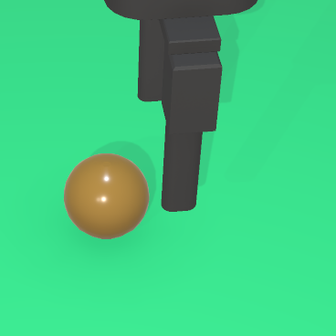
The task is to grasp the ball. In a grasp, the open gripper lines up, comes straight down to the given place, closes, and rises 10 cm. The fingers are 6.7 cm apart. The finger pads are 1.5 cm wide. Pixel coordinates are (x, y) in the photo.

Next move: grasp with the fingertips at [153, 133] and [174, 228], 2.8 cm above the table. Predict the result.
The fingers miss it, and close on air.
